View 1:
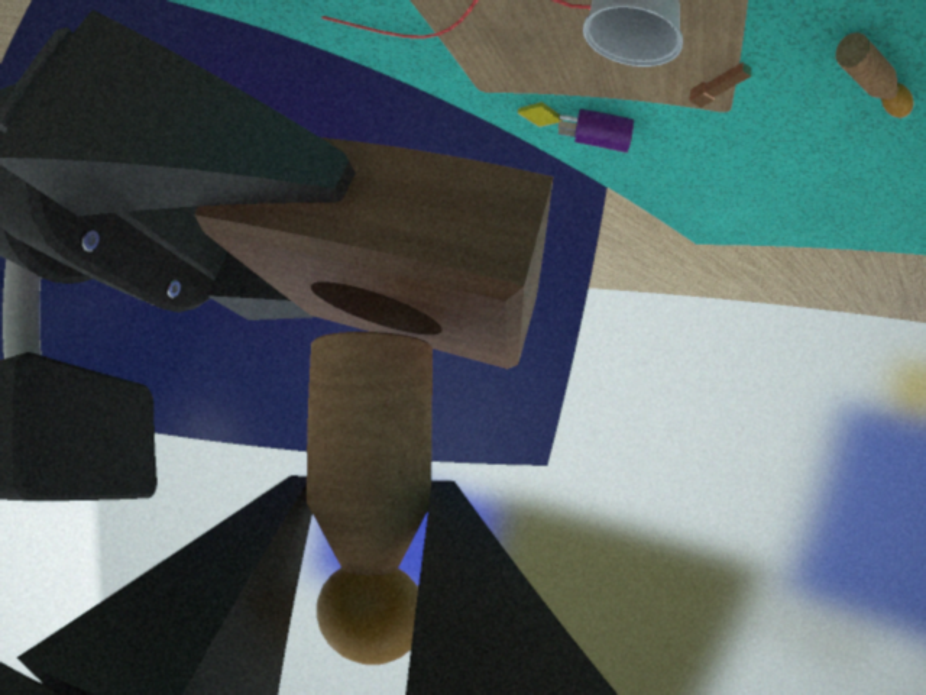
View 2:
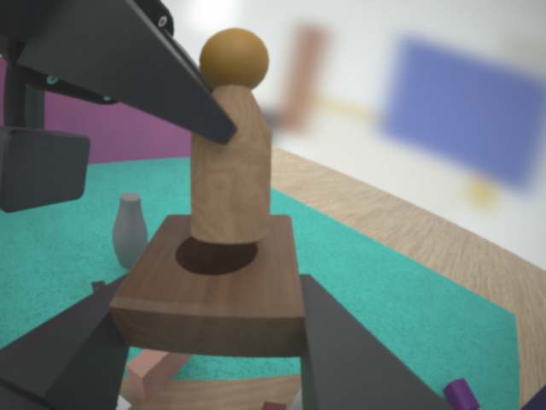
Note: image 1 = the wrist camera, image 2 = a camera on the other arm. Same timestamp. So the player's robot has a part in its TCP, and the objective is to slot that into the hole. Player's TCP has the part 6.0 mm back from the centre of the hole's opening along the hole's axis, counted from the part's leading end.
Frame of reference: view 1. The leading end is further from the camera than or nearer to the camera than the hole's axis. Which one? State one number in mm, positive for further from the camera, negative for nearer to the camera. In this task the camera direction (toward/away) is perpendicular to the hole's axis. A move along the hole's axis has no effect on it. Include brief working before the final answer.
View 1: leading end at (372, 345), hole at (375, 310)
View 2: leading end at (230, 234), hole at (216, 249)
Let g be the gap along the axis, d the offset away from view 1's camera, and s the offset to the right in view 1
s ≈ 1.5 mm
In view 1 it looks 6.8 mm out along the axis: 0.98 g + 0.21 d = 6.8
In view 2 it looks 5.0 mm across the axis (right is positive): 0.84 d + 0.54 s = 5.0
Solving: g = 5.9 mm, d = 5.0 mm
Answer: 5.0
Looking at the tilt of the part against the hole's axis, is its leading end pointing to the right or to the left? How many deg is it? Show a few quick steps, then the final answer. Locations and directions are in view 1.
Leading end at (372, 345)
50 mm back along its center line: (370, 594)
If it were straight, that would be at (301, 579)
The difference has a component of 68.7 px to the right
At about 5.02 px/mm, that's 68.7 / 5.02 = 13.7 mm
Its rear end leans asin(13.7 / 50) = 16° that way, so its leading end points to the left
Answer: 16° left
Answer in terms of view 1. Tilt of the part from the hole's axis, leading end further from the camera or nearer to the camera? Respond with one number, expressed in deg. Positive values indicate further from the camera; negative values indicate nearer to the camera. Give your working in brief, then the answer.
If it were straight, the part would be seen about 82° from end-on
It's seen about 78° from end-on
Its rear end leans 82 - 78 = 4° nearer to the camera, so its leading end points further from the camera
Answer: 4
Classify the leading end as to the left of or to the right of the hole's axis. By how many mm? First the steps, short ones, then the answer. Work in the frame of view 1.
Leading end at (372, 345), hole at (375, 310)
Gap along the axis ≈ 6.0 mm
Pushed straight in, it lands at (381, 317)
Its miss has a component of 7.7 px to the right
Scale that way ≈ 5.04 px/mm
Offset = 7.7 / 5.04 = 1.5 mm
Answer: 1.5 mm right
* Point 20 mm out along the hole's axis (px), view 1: (342, 409)
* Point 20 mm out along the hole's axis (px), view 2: (210, 191)
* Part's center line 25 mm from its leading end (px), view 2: (231, 152)
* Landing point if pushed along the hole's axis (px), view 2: (231, 250)
